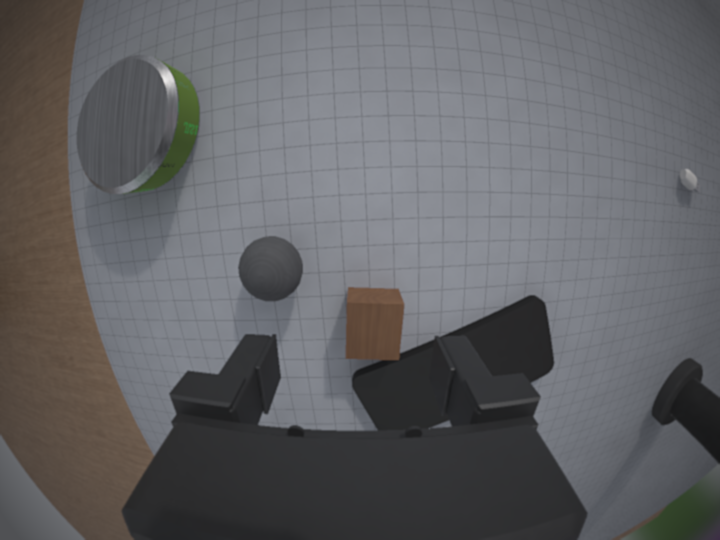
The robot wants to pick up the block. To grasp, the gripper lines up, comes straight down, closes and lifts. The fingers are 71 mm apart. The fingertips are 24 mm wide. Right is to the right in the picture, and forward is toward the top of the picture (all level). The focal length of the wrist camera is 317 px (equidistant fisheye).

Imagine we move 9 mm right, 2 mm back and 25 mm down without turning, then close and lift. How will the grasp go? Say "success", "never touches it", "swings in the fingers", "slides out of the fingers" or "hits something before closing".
never touches it

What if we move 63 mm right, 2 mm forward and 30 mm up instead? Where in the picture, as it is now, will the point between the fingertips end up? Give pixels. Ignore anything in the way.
(511, 384)

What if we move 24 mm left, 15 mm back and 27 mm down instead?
(312, 355)
